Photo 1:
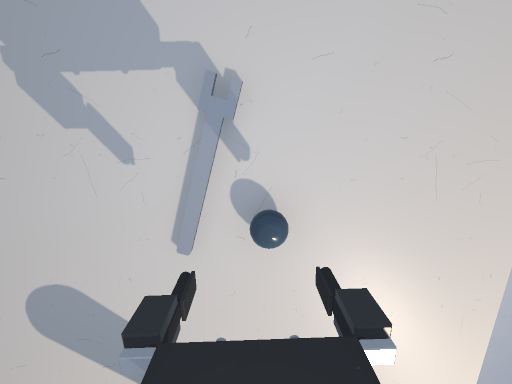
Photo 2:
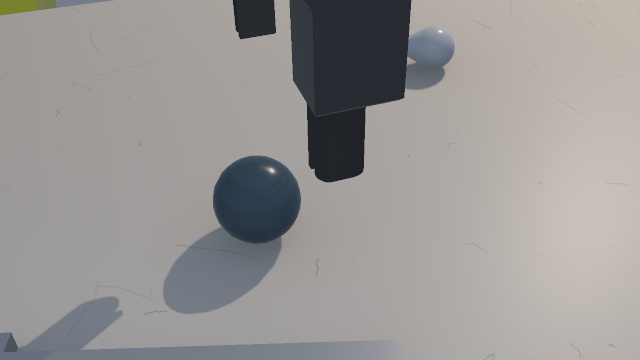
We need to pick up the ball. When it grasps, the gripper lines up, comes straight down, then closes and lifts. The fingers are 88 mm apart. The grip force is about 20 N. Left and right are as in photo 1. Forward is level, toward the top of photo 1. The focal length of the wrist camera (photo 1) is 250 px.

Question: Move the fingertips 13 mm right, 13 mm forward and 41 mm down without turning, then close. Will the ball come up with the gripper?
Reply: No.
